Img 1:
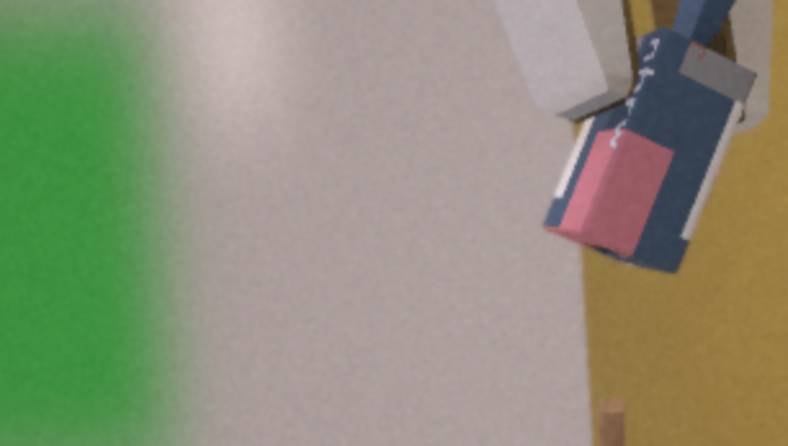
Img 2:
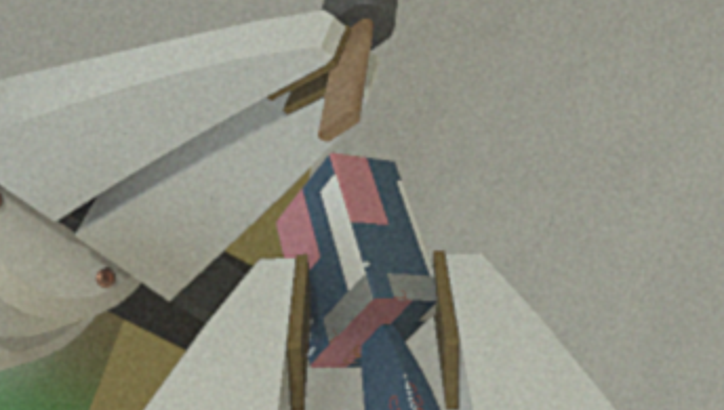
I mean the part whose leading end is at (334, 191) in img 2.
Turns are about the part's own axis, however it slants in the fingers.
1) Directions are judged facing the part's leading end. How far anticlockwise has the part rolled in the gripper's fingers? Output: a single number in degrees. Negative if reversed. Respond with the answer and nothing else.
32
